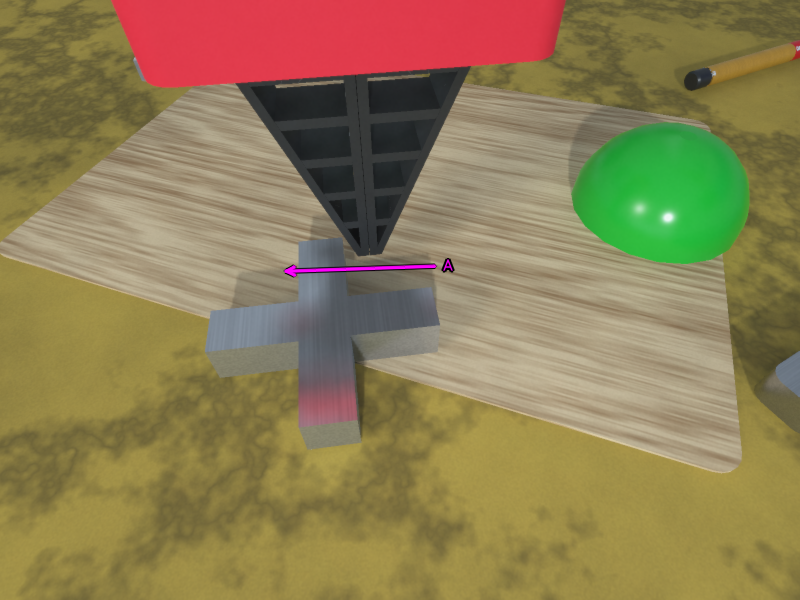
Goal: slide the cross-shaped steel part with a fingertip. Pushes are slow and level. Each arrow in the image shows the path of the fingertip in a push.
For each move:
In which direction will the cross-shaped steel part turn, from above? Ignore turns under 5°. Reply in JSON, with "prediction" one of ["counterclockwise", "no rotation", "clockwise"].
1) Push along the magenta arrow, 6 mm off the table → {"prediction": "counterclockwise"}
